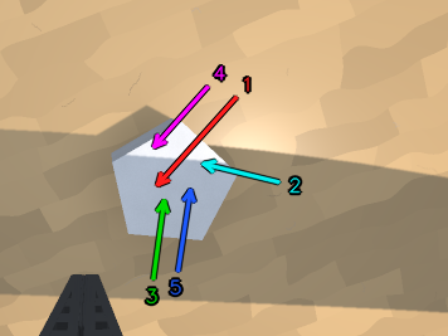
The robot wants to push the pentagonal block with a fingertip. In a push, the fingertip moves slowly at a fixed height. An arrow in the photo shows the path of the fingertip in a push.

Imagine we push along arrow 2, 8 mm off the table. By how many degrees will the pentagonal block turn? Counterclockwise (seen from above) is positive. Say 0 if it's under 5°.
15
